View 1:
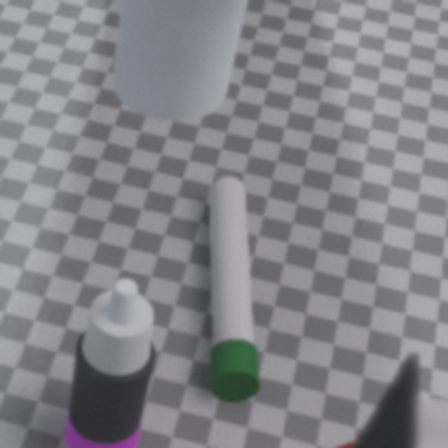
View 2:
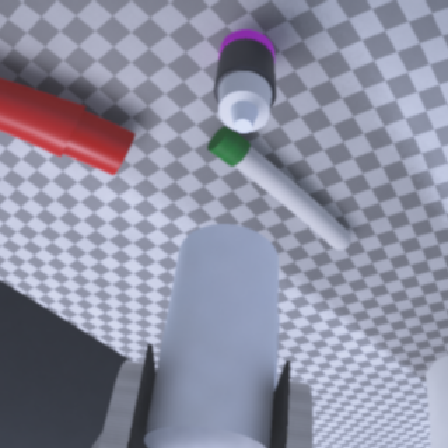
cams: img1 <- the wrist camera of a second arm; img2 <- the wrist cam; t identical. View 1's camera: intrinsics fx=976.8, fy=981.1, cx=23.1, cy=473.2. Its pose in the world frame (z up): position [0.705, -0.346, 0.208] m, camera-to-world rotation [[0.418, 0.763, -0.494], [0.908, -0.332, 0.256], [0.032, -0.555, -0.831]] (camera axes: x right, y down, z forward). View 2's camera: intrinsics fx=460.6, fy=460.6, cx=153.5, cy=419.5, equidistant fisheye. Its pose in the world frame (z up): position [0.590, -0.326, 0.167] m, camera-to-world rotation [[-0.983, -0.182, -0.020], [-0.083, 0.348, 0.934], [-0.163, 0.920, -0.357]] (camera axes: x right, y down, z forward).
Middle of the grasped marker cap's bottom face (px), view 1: (168, 86)
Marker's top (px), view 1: (126, 286)
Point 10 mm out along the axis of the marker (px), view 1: (132, 252)
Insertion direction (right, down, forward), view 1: [-0.03, 0.56, 0.83]
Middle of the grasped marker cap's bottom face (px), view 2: (228, 258)
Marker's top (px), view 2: (243, 126)
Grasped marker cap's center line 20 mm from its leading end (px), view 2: (219, 343)
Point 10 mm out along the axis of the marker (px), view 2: (241, 145)
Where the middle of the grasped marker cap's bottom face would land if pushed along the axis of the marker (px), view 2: (239, 130)
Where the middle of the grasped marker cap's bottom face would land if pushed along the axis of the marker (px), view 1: (133, 286)

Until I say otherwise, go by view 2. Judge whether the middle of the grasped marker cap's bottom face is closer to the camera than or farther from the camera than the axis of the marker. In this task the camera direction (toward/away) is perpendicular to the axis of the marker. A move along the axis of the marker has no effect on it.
Farther

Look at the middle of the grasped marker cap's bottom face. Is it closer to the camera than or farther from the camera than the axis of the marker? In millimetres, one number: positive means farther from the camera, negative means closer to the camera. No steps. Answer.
1.4

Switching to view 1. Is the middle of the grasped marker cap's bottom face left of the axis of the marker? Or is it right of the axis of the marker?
Right

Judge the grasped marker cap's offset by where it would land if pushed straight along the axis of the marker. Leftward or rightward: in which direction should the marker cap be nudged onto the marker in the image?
Leftward
